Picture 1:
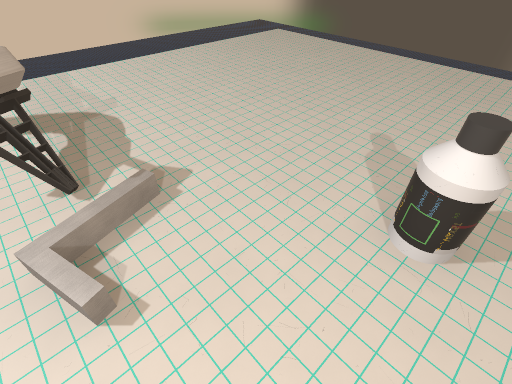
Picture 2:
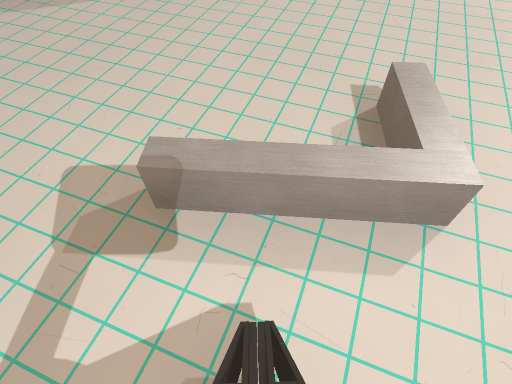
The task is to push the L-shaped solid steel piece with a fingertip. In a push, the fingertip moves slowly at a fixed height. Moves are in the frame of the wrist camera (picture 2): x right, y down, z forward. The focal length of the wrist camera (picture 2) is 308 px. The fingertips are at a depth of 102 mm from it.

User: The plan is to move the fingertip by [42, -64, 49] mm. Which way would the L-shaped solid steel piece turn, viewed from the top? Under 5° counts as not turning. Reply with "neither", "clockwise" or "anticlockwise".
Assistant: neither
